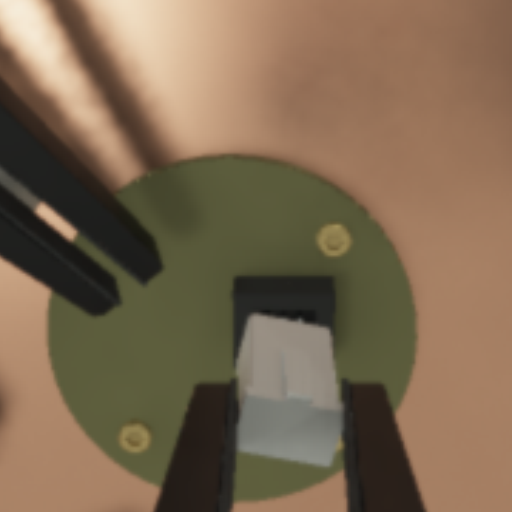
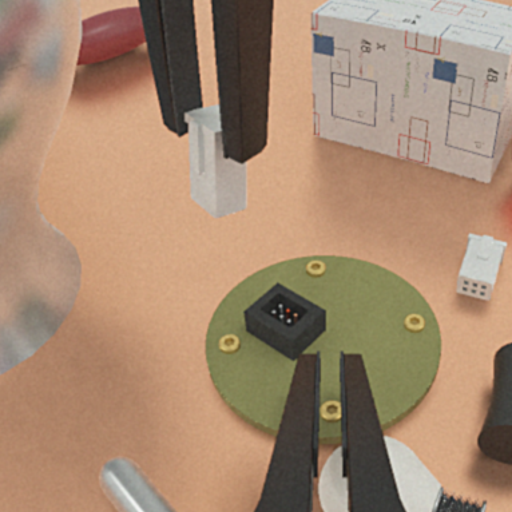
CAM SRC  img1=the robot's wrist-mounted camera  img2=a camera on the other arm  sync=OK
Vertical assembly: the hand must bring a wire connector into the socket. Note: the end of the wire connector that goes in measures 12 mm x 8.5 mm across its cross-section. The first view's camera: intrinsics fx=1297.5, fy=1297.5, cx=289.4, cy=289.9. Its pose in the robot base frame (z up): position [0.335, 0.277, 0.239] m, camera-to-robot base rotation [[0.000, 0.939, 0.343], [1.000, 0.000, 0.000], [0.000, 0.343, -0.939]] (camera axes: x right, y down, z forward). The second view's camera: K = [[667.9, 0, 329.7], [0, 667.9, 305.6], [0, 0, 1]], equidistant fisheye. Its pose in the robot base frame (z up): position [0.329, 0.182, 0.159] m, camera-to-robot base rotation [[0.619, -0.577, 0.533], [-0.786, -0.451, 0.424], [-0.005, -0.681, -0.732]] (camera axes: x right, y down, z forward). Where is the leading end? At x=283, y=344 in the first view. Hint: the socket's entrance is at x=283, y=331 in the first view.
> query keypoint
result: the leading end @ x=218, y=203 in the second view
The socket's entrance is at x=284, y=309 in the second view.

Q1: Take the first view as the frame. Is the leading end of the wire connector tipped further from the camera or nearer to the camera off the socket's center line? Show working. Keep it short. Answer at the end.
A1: If it were straight, the wire connector would be seen about 22° from end-on
It's seen about 32° from end-on
Its tail end leans 32 - 22 = 10° further from the camera, so its leading end points nearer to the camera
Answer: nearer

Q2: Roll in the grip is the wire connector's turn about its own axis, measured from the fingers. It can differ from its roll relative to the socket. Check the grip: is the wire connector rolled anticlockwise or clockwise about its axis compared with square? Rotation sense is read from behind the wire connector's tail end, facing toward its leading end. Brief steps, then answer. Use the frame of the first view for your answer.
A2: Across its leading end, its midline runs from x=243, y=336 to x=323, y=352
Square in the fingers, that would run from x=242, y=345 to x=325, y=343
So it's rolled about 14° clockwise
Answer: clockwise

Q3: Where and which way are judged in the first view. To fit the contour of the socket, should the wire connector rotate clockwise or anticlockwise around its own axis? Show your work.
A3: Across its leading end, its midline runs from x=243, y=336 to x=323, y=352
Matched to the socket, that would run from x=242, y=345 to x=325, y=343
So it's rolled about 14° clockwise
Answer: anticlockwise

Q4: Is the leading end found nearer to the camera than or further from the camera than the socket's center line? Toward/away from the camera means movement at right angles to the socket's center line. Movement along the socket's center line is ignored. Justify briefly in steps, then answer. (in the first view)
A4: The first view: leading end at x=283, y=344, socket at x=283, y=331
The second view: leading end at x=218, y=203, socket at x=284, y=309
Let g be the gap along the axis, d the offset away from the first view's camera, and s the offset to the right in the first view
s ≈ 0.0 mm
In the first view it looks 1.9 mm out along the axis: 0.37 g + 0.93 d = 1.9
In the second view it looks 25.5 mm out along the axis: 0.68 g + 0.52 d + 0.52 s = 25.5
Solving: g = 51.7 mm, d = -18.5 mm
Answer: nearer
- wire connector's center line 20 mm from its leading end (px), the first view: x=288, y=425
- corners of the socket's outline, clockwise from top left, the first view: x=250, y=309, x=316, y=309, x=316, y=352, x=251, y=352
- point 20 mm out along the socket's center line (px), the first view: x=283, y=374
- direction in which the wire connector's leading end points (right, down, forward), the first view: [-0.04, -0.50, 0.87]
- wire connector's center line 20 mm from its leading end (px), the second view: x=217, y=123
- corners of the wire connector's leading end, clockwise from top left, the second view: x=189, y=197, x=220, y=188, x=247, y=209, x=215, y=219
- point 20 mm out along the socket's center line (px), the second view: x=280, y=260
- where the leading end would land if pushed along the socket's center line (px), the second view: x=240, y=347
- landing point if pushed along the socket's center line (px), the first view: x=285, y=235

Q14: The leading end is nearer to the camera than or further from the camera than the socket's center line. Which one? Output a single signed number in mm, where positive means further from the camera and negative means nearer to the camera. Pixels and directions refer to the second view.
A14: -12.5

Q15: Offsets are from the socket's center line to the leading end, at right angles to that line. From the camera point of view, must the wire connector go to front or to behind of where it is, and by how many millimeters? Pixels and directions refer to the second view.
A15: To behind, 12.5 mm

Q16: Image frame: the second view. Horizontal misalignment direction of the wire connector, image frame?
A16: left
